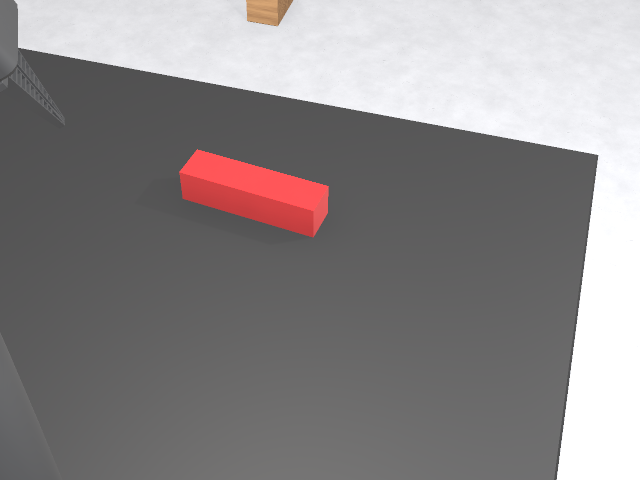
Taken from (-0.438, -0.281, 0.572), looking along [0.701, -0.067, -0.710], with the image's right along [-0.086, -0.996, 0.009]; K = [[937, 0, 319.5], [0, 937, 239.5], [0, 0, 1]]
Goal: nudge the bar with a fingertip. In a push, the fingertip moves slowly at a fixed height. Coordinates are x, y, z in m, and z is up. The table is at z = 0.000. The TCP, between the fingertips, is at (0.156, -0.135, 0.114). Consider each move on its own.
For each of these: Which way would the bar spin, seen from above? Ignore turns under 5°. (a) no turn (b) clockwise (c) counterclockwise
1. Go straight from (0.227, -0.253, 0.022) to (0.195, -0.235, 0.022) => c
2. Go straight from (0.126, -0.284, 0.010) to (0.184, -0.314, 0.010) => c
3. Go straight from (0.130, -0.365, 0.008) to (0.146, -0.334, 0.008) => a
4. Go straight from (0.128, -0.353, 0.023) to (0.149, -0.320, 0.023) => a
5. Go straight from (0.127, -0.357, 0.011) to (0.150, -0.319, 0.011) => a
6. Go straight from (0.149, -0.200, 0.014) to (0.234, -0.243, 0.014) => b
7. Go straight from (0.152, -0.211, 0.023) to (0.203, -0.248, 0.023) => b
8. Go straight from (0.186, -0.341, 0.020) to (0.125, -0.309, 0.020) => b
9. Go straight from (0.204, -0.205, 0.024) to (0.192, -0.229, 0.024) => a
